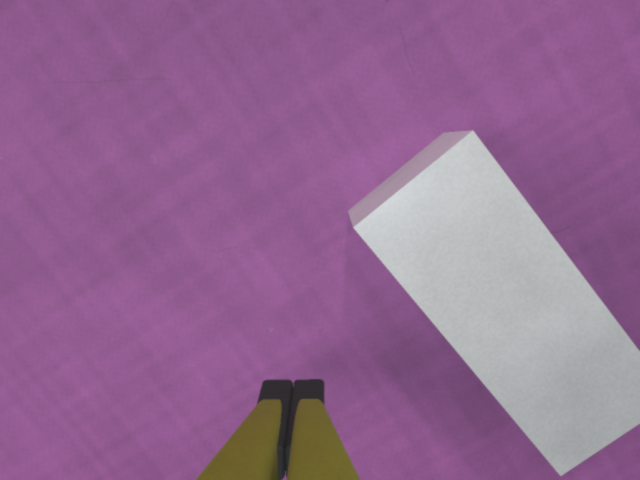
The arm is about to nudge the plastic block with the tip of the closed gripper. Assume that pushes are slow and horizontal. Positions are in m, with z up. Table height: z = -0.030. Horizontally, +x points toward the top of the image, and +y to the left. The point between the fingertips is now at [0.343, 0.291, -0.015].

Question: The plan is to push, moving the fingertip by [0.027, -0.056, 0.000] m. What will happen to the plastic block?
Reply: It slides along with almost no turn.
